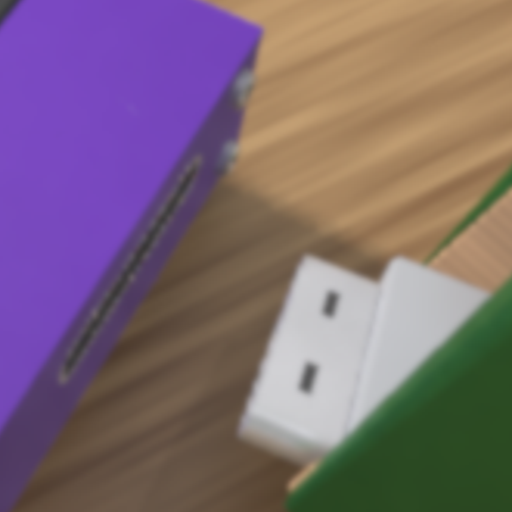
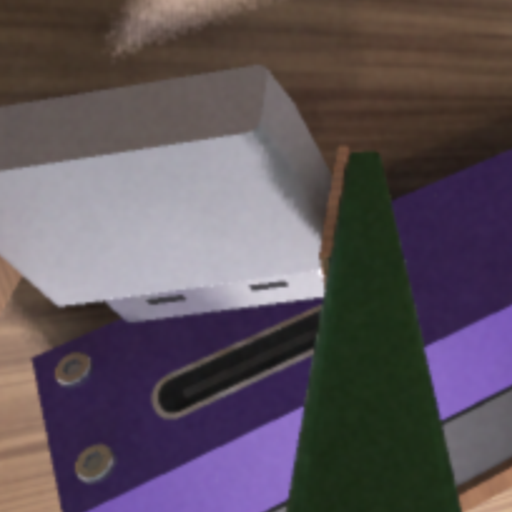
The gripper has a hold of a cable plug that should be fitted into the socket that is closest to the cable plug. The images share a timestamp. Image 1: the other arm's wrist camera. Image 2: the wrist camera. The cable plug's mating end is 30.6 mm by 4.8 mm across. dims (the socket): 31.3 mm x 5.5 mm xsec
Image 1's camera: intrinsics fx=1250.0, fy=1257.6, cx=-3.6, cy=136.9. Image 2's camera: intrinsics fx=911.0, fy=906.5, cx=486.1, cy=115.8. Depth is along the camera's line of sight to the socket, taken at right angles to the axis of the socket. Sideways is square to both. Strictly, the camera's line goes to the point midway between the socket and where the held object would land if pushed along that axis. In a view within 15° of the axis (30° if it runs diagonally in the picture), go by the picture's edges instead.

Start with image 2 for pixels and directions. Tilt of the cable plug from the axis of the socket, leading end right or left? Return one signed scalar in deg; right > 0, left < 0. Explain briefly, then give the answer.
Leading end at [233, 293]
30 mm back along its center line: [123, 156]
If it were straight, that would be at [160, 151]
The difference has a component of 35.6 px left
At about 10.05 px/mm, that's 35.6 / 10.05 = 3.5 mm
Its tail end leans asin(3.5 / 30) = 7° that way, so its leading end points right
=> 7
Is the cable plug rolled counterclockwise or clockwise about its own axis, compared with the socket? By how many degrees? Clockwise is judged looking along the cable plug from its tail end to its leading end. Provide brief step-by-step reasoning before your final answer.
Across its leading end, its midline runs from [124, 308] to [346, 278]
Matched to the socket, that would run from [123, 351] to [339, 237]
So it's rolled about 25° clockwise
=> 25° clockwise
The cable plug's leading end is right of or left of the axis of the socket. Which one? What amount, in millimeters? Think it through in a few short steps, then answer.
Leading end at [233, 293], socket at [264, 353]
Gap along the axis ≈ 17.5 mm
Pushed straight in, it lands at [264, 353]
Its miss has a component of 0.0 px left
Scale that way ≈ 7.26 px/mm
Offset = 0.0 / 7.26 = 0.0 mm
=> 0.0 mm
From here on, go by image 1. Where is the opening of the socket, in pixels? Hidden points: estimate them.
[133, 264]
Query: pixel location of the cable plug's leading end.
[273, 338]
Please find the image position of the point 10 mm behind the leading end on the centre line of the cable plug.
[360, 375]
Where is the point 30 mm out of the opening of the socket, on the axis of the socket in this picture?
[379, 395]
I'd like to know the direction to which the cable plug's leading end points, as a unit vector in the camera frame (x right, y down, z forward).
[-0.90, -0.37, 0.22]
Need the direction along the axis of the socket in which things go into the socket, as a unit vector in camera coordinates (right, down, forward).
[-0.84, -0.43, 0.33]
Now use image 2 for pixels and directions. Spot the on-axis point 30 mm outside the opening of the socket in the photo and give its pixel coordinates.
[207, 241]
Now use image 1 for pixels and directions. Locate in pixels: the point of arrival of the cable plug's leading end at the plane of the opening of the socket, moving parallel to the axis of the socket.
[133, 264]
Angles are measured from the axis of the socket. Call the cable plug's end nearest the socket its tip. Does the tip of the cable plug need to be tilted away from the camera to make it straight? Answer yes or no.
yes
